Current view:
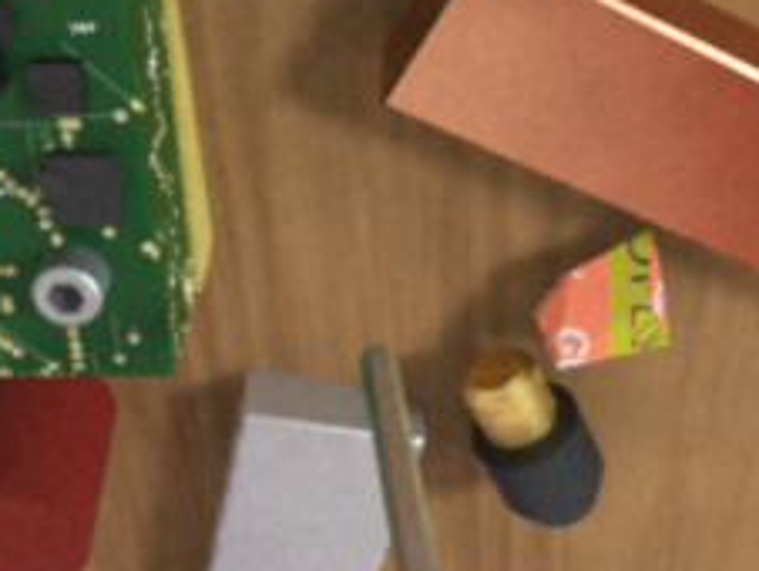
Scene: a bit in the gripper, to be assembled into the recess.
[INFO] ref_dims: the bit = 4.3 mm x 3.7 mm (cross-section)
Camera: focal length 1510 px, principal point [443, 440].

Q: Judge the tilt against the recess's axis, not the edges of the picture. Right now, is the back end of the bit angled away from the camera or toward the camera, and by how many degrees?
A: Toward the camera, 3 degrees

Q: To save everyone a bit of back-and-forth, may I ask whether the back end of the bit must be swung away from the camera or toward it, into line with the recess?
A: Away

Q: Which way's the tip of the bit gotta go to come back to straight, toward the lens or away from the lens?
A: Toward

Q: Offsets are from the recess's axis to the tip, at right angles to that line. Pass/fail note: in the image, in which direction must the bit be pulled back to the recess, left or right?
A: Left

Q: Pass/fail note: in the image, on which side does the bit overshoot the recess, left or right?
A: Right

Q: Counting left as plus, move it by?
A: 37.2 mm

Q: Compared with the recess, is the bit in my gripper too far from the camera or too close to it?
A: It's too close to the camera.

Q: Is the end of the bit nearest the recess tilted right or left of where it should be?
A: left

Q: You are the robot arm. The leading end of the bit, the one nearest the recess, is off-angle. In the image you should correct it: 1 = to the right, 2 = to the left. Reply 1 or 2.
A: 1
